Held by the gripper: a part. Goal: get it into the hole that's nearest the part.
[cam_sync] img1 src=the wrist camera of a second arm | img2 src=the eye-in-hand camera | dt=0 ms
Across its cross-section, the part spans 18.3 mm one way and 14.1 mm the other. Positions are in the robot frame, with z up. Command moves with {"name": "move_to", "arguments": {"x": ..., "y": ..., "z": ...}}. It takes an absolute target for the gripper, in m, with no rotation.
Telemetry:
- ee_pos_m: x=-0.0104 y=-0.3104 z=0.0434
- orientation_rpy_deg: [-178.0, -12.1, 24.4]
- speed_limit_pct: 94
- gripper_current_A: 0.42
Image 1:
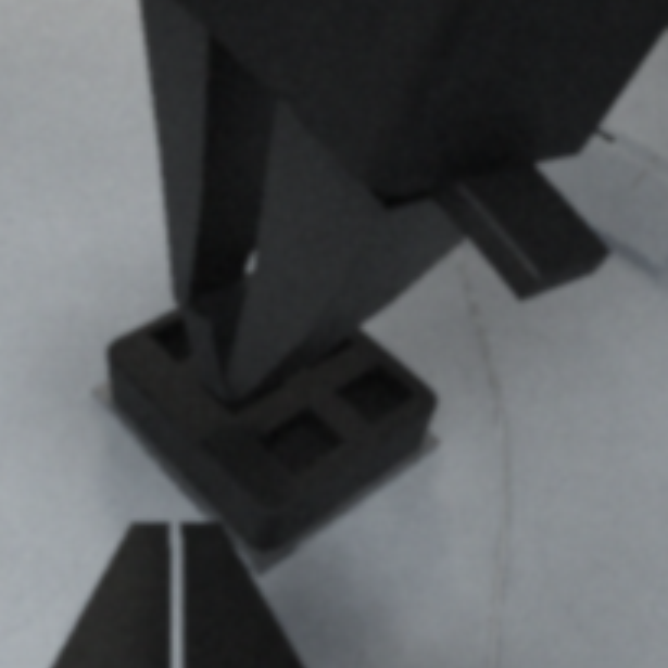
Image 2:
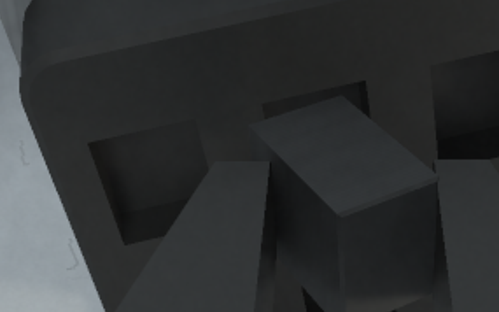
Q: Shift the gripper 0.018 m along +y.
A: {"name": "move_to", "arguments": {"x": -0.0104, "y": -0.2924, "z": 0.0434}}
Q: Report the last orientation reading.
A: [-178.0, -12.1, 24.4]
